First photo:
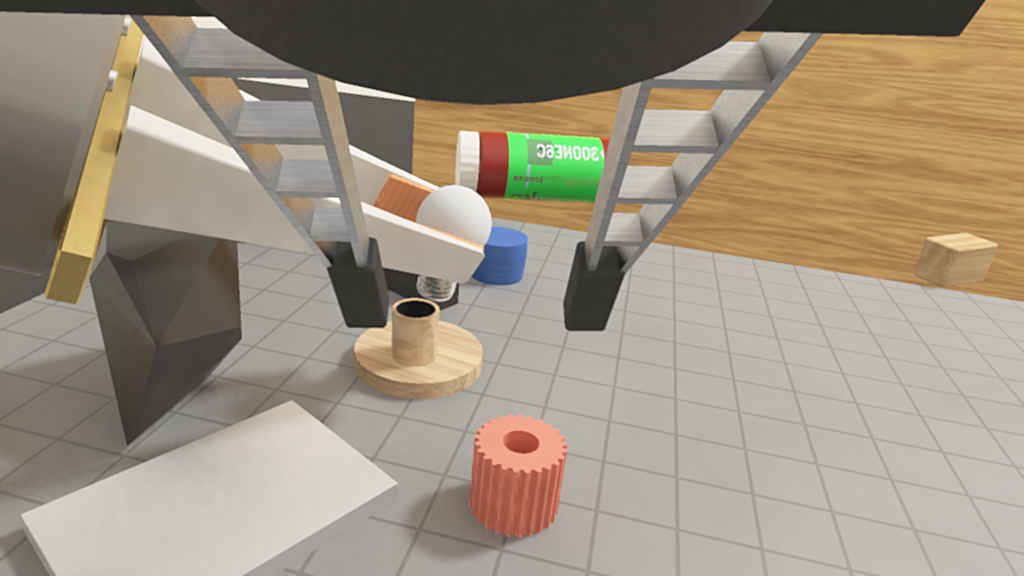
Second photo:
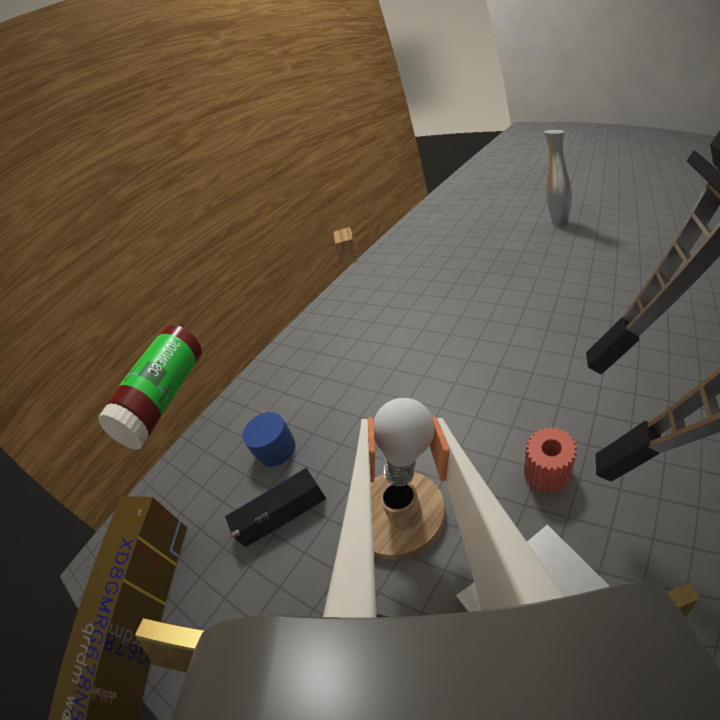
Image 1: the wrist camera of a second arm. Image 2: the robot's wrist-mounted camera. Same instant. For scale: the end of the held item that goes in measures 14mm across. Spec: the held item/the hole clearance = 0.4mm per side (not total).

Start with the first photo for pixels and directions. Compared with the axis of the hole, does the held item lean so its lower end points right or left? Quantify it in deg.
left, 10°
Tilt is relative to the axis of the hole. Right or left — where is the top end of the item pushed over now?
It is pushed over to the right.
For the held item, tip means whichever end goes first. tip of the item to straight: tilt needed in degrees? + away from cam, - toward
-13°
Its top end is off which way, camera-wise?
Toward the camera.
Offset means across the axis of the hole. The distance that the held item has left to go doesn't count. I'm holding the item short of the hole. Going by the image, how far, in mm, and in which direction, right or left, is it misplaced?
6.6 mm, right
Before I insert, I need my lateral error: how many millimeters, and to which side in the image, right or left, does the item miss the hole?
6.6 mm, right
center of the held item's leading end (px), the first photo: (434, 290)
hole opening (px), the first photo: (415, 308)
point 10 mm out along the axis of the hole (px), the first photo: (416, 284)
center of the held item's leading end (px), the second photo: (398, 475)
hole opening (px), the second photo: (398, 495)
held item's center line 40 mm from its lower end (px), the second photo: (405, 410)
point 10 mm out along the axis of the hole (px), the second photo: (394, 485)
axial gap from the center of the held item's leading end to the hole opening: 8.2 mm
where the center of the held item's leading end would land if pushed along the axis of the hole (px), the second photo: (402, 484)
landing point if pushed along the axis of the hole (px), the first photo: (433, 310)
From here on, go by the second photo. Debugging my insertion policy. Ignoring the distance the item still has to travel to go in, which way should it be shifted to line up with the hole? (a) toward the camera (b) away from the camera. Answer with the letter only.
a
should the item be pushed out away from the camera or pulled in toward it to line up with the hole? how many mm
pulled in toward the camera, 5.5 mm
